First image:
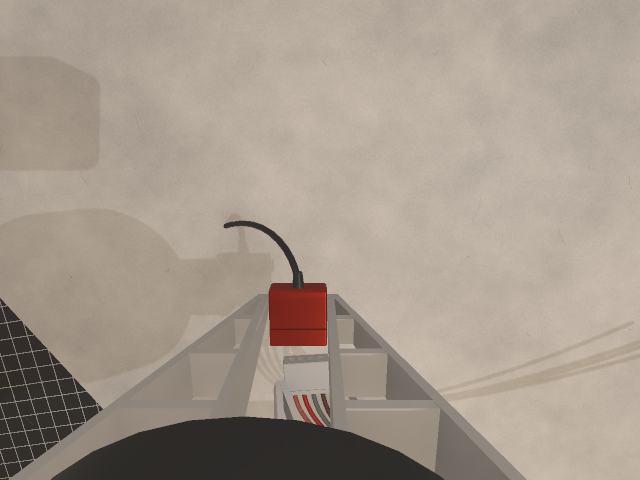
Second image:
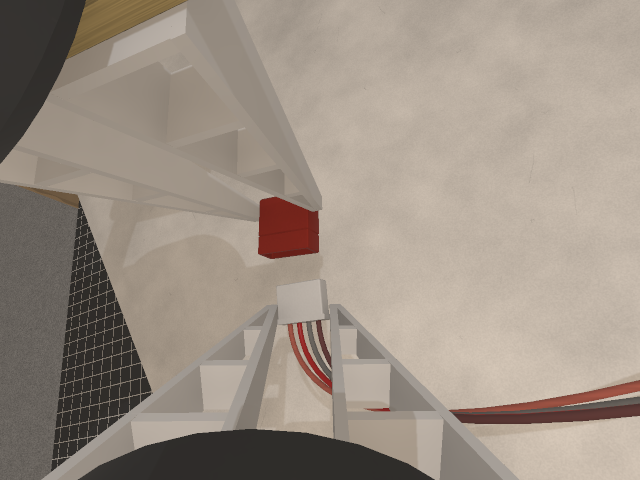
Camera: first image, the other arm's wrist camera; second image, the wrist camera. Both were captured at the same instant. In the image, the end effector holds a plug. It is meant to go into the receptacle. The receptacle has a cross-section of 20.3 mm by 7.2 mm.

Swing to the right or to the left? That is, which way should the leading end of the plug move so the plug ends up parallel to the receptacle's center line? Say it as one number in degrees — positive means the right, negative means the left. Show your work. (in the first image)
Leading end at [305, 358]
10 mm back along its center line: [307, 378]
If it were straight, that would be at [305, 379]
The difference has a component of 1.4 px to the right
At about 2.26 px/mm, that's 1.4 / 2.26 = 0.6 mm
Its tail end leans asin(0.6 / 10) = 3° that way, so its leading end points to the left
Final answer: 3
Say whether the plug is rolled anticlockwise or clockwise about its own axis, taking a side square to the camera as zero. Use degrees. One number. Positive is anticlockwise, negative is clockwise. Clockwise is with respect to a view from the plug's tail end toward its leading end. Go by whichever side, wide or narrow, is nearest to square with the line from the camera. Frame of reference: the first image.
3
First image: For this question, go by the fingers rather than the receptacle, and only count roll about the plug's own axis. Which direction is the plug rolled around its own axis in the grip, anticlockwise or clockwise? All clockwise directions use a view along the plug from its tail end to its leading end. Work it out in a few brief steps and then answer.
Across its leading end, its midline runs from [283, 360] to [328, 357]
Square in the fingers, that would run from [284, 365] to [326, 352]
So it's rolled about 24° anticlockwise
Final answer: anticlockwise
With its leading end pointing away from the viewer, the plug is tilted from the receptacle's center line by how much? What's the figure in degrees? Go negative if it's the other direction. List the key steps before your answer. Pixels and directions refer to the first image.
Leading end at [305, 358]
10 mm back along its center line: [307, 378]
If it were straight, that would be at [305, 379]
The difference has a component of 0.7 px away from the viewer
At about 1.23 px/mm, that's 0.7 / 1.23 = 0.6 mm
Its tail end leans asin(0.6 / 10) = 3° that way, so its leading end points toward the viewer
Final answer: -3
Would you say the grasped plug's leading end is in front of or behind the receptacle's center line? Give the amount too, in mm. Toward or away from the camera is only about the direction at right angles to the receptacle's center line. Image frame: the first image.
behind, 5.6 mm
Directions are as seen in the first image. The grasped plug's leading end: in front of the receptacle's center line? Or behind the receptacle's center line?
behind
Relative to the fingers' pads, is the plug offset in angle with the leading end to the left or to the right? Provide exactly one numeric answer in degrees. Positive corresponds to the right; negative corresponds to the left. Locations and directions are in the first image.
-5
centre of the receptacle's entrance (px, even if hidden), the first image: [298, 340]
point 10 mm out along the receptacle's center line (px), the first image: [299, 362]
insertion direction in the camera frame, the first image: [0.00, -0.97, -0.23]
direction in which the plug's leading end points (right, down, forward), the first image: [-0.06, -0.96, -0.29]
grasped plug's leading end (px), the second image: [300, 283]
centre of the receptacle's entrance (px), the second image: [288, 253]
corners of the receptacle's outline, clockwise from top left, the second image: [262, 254], [306, 248], [314, 252], [271, 258]
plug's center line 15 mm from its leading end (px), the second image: [303, 320]
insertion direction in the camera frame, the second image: [-0.01, -0.96, 0.28]
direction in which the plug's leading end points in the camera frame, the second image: [-0.09, -0.96, 0.25]
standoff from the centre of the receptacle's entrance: 11.3 mm
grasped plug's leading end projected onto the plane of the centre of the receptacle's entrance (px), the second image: [300, 256]
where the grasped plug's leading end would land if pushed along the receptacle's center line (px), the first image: [305, 334]
